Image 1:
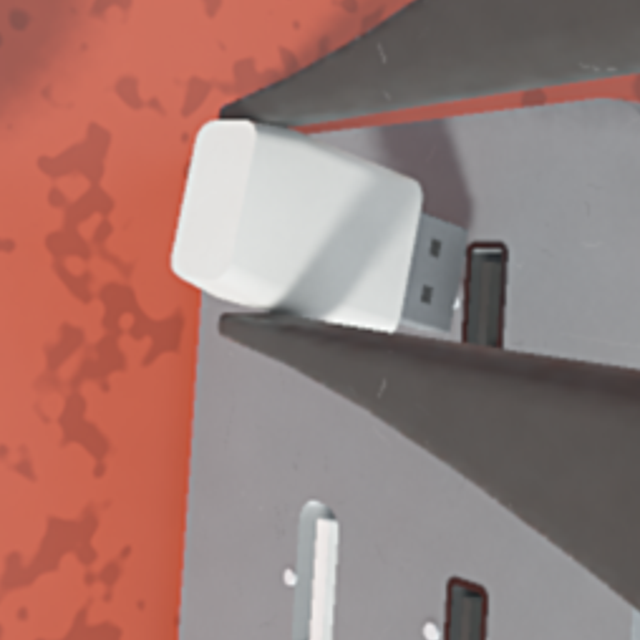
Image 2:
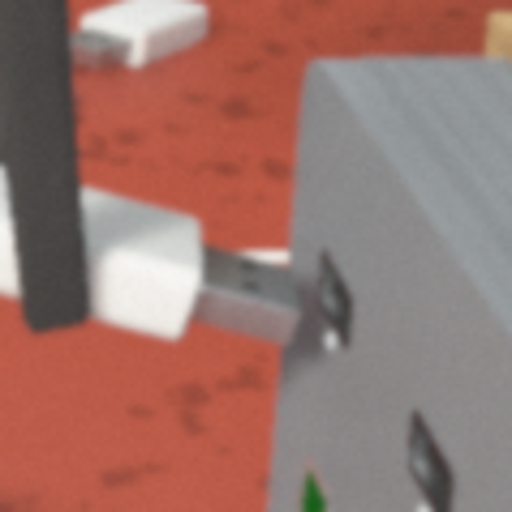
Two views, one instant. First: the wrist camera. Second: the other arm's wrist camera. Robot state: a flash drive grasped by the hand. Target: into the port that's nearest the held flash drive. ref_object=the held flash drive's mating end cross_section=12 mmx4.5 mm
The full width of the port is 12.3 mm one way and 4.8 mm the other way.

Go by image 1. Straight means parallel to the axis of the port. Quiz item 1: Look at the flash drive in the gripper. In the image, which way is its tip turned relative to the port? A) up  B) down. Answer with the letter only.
B

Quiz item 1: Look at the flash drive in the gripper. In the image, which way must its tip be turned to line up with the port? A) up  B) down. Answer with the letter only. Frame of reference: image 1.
A

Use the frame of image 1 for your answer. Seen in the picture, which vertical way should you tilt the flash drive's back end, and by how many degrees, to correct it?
Down, 9°

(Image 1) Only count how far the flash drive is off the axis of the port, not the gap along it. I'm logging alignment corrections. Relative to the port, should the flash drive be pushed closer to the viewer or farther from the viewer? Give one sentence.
It should be pushed closer to the viewer.

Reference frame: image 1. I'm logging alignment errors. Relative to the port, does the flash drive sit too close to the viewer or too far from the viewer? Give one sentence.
It sits too far from the viewer.

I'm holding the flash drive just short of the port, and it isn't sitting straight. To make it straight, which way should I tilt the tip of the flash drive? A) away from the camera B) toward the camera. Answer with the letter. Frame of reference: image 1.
B

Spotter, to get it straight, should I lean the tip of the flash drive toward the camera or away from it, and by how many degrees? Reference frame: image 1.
Toward the camera, 14°

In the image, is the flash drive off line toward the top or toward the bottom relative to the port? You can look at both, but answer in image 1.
Toward the top

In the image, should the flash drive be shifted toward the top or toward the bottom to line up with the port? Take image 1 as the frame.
Toward the bottom
